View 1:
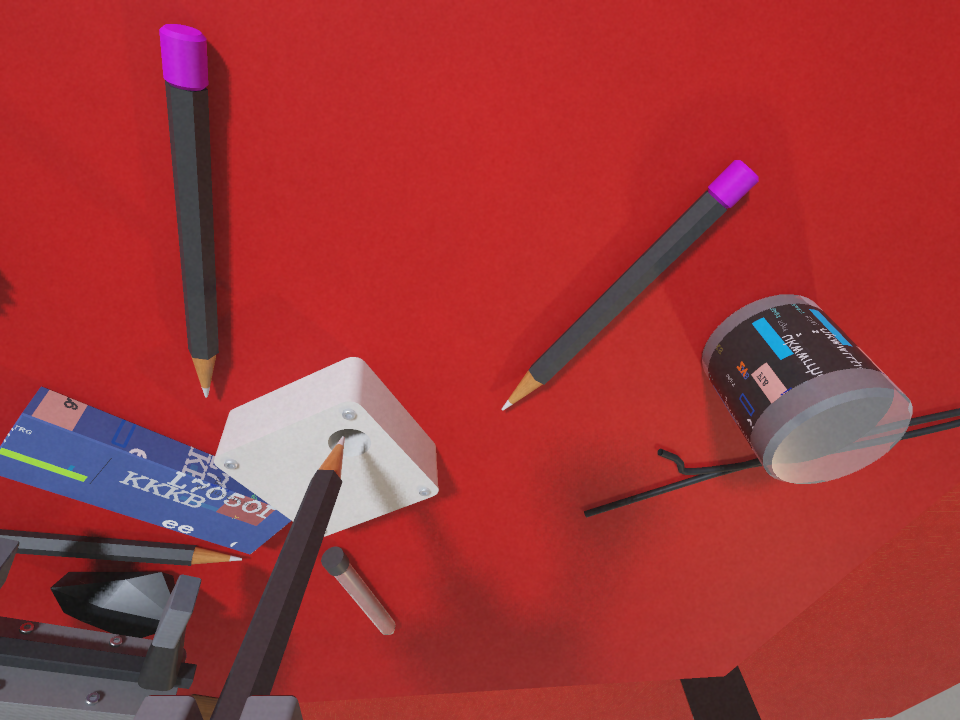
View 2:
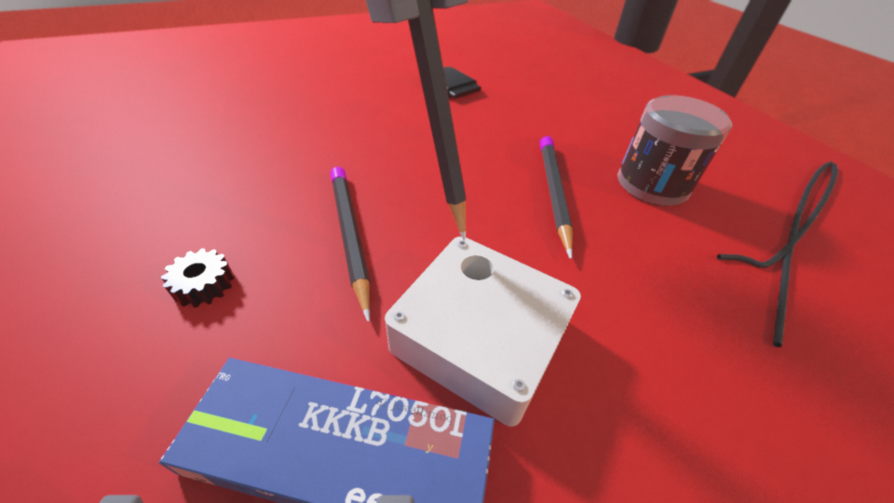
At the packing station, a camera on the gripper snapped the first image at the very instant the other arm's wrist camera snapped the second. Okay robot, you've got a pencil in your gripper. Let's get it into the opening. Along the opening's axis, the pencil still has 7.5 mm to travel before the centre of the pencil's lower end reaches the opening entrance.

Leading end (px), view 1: (343, 437)
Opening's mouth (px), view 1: (349, 443)
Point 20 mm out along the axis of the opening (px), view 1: (345, 489)
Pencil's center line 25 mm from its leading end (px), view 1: (324, 487)
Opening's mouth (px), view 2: (477, 267)
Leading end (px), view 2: (464, 240)
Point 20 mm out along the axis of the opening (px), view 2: (481, 236)
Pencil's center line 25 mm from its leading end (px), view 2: (455, 193)
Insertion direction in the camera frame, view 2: [-0.04, 0.69, 0.72]
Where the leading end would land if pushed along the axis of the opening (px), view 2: (463, 251)
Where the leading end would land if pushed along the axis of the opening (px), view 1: (344, 421)
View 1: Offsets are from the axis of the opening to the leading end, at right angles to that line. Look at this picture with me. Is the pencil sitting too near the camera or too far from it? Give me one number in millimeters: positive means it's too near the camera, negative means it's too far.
+11 mm
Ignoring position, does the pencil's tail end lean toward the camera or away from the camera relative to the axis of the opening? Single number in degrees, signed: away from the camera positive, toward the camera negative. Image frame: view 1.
-13
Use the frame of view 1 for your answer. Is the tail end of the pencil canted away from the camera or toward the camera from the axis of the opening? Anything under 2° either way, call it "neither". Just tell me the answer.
Toward
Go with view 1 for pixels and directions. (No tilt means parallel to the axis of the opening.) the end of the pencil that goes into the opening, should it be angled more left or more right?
left
